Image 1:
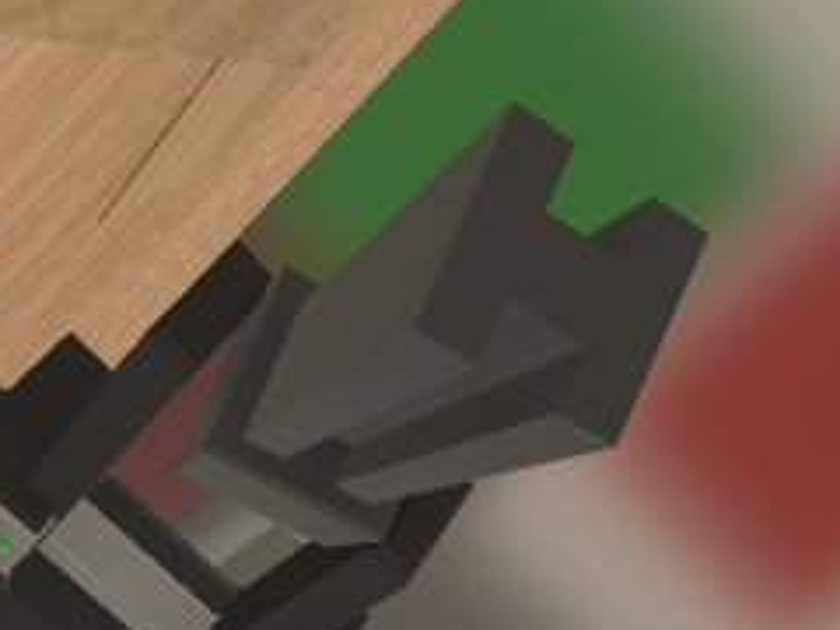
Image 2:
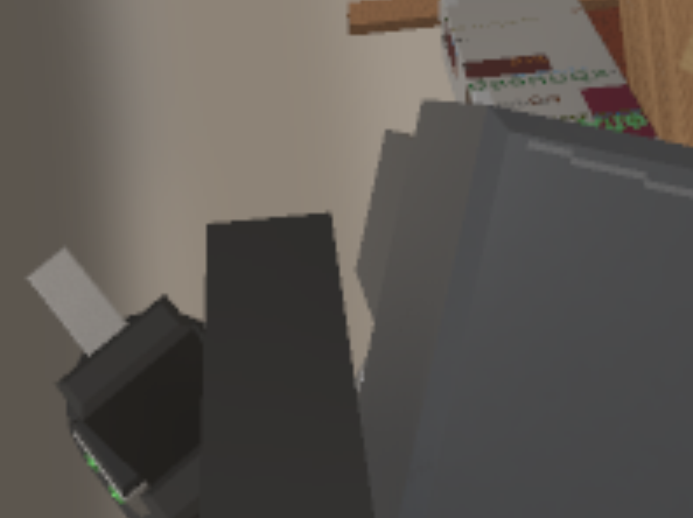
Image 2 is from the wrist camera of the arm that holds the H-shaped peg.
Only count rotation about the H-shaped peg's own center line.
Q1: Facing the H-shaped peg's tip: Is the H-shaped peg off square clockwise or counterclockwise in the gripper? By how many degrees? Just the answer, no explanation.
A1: counterclockwise, 18°
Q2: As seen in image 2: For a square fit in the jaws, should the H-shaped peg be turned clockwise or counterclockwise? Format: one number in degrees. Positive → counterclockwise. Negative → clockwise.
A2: 18
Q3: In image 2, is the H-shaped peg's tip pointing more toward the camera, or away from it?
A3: away
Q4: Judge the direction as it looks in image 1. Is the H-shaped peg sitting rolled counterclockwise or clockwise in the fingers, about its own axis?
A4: counterclockwise
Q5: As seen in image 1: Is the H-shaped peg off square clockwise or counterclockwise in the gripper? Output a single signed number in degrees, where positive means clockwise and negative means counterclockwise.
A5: -18
